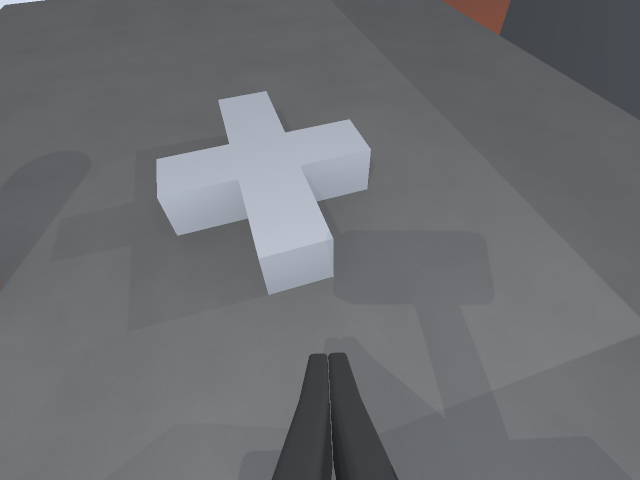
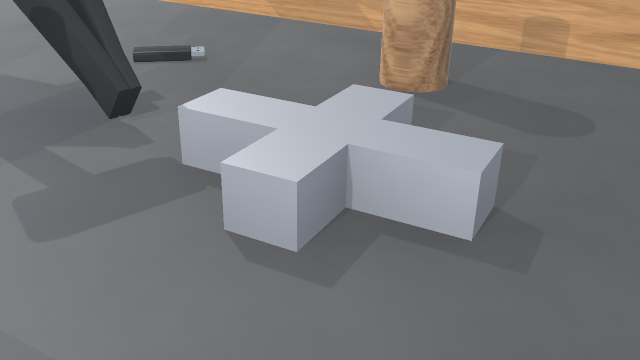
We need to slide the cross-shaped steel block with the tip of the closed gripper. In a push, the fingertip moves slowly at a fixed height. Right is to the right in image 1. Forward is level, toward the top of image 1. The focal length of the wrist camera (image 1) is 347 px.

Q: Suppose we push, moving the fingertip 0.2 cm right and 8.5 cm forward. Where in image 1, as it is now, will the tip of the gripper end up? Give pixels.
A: [331, 201]

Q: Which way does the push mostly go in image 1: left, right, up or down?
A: up

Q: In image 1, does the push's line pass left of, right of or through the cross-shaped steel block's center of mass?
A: Right of it

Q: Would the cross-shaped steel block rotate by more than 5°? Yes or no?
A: Yes
